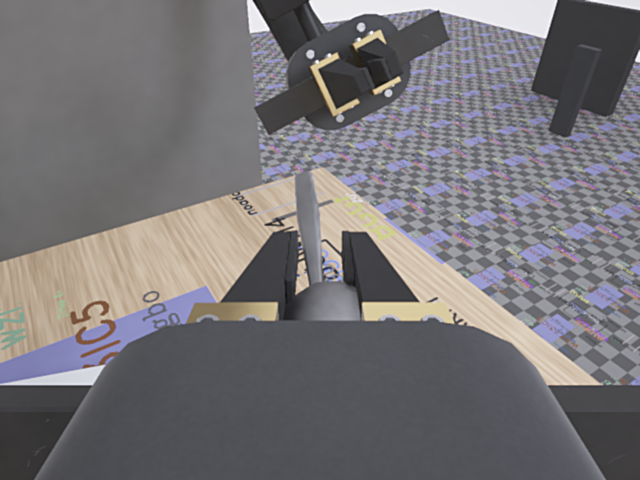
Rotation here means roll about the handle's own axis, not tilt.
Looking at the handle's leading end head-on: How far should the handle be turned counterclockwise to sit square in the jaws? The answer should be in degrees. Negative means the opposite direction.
19
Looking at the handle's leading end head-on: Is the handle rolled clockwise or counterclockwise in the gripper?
Clockwise
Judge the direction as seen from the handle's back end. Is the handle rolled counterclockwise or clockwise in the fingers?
Counterclockwise
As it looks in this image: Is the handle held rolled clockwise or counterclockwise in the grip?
Counterclockwise
